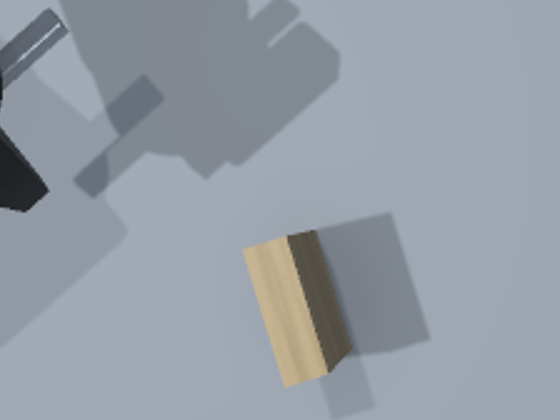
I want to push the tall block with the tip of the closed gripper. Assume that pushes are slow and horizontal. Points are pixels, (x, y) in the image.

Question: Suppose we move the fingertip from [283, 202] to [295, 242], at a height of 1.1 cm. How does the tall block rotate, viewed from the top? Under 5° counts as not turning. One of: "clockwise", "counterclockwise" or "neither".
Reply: neither
